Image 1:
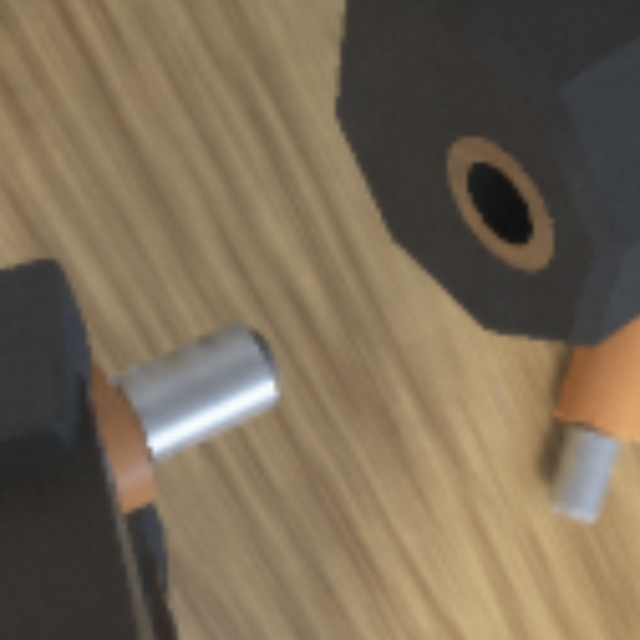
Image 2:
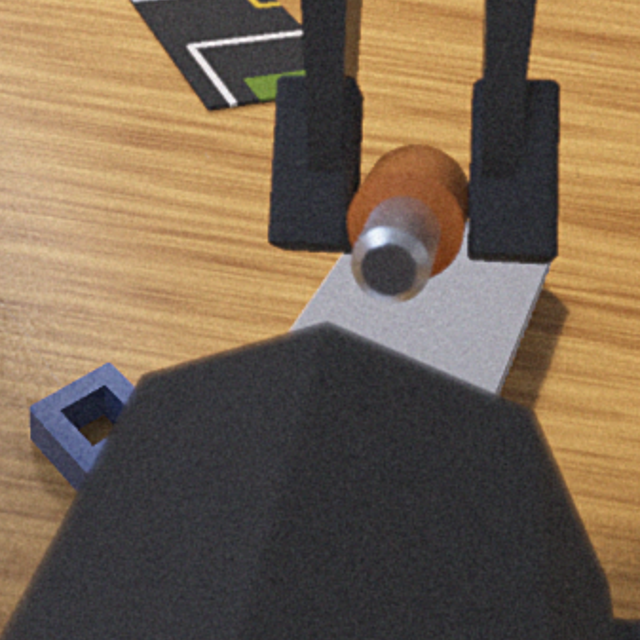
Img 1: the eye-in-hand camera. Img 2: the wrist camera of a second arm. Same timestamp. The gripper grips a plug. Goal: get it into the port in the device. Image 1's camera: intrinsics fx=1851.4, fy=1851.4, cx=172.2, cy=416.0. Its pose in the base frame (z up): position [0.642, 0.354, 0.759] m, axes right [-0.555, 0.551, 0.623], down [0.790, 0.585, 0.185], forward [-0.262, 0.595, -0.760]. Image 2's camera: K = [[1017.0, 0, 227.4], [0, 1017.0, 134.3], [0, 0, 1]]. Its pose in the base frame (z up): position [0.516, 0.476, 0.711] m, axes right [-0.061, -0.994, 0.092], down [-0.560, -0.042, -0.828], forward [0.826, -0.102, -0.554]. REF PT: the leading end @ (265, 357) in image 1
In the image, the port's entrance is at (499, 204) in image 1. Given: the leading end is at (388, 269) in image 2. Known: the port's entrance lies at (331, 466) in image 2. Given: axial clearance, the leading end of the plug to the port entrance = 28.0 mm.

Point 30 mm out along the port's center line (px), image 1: (237, 375)
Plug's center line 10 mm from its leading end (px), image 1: (160, 407)
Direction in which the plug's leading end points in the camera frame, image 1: [0.88, -0.42, 0.21]
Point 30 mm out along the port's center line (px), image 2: (372, 276)
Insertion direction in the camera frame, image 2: [-0.23, 0.36, -0.90]
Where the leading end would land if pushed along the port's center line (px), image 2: (355, 448)
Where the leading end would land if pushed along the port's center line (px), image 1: (512, 195)

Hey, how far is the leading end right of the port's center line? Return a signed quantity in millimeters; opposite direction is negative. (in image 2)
1

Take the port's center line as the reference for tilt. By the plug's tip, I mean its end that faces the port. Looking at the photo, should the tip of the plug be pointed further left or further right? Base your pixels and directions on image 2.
It should be pointed further right.

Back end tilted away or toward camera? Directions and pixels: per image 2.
away

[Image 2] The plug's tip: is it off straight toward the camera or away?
Toward, by 8°.

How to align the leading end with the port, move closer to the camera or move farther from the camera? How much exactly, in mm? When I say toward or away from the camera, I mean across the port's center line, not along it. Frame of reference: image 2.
2 mm farther
